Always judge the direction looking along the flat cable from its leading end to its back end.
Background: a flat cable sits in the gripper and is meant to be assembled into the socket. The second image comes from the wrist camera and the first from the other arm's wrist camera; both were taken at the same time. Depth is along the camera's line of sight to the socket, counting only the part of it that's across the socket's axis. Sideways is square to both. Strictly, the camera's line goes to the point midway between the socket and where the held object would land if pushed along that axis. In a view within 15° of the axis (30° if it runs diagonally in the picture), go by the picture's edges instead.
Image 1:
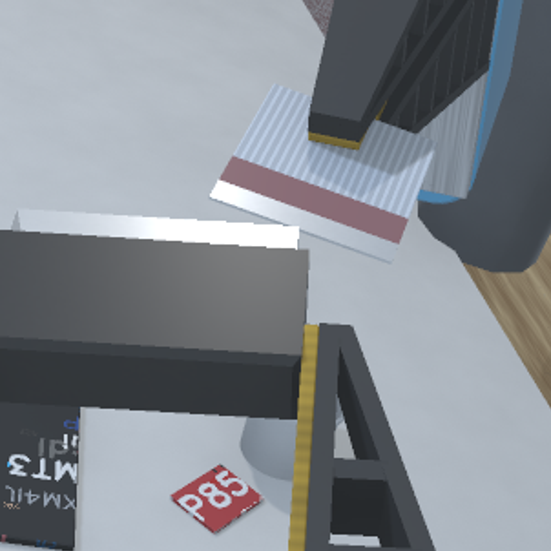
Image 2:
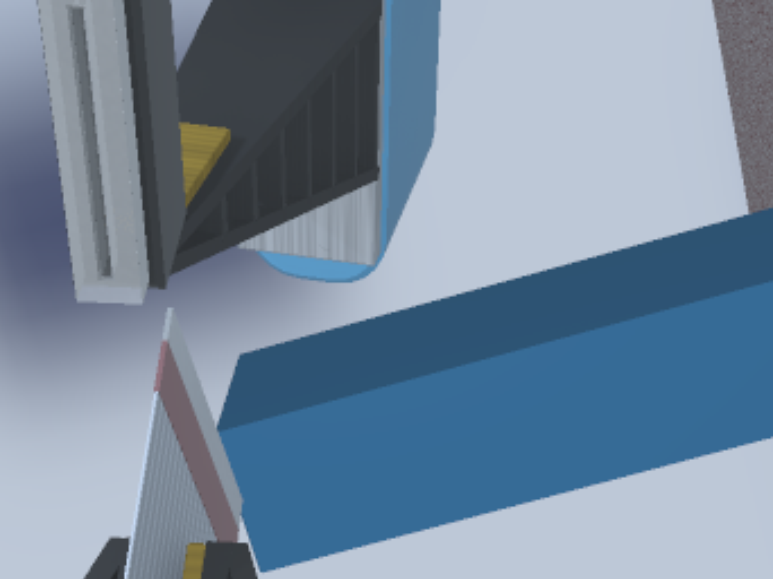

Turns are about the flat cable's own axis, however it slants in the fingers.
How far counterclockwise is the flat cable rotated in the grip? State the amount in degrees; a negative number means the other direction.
-9.7

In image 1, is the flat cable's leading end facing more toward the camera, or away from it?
toward
